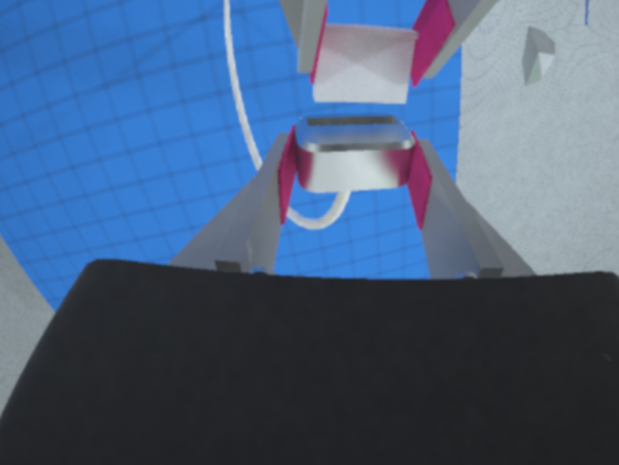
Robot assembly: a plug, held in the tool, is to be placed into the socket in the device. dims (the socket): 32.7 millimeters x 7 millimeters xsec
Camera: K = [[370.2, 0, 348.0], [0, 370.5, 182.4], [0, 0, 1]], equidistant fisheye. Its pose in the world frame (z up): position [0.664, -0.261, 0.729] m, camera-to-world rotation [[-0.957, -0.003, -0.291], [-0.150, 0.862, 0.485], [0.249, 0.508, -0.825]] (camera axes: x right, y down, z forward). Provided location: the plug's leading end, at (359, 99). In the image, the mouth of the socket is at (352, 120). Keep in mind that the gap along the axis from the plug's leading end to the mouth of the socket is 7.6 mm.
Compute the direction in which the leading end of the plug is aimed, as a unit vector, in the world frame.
[-0.08, 1.00, -0.04]
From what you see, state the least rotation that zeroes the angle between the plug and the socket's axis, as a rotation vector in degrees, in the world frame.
[-2, 0, 2]
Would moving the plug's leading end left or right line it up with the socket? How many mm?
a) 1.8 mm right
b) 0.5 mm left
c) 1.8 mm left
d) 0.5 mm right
c
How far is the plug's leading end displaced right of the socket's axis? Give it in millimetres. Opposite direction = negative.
1.8
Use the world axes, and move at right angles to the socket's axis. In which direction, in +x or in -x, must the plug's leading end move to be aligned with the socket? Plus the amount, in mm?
2.3 mm +x
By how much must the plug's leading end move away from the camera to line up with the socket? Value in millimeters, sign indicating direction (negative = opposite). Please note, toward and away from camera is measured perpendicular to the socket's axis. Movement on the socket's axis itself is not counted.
-2.0
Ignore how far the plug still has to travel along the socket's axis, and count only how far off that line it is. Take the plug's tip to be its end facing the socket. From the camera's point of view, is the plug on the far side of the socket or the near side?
The far side
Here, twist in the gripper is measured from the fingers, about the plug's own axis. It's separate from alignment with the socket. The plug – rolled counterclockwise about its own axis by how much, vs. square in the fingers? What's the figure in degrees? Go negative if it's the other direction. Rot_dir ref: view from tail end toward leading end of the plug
0
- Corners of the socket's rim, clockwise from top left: (306, 117), (393, 115), (398, 123), (308, 126)
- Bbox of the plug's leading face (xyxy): [312, 95, 405, 104]
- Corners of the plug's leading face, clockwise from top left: (312, 95), (399, 97), (405, 104), (314, 102)
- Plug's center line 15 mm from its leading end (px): (363, 58)
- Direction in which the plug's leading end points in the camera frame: [-0.09, 0.84, 0.54]
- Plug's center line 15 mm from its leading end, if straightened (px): (362, 59)
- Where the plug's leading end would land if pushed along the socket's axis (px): (357, 118)
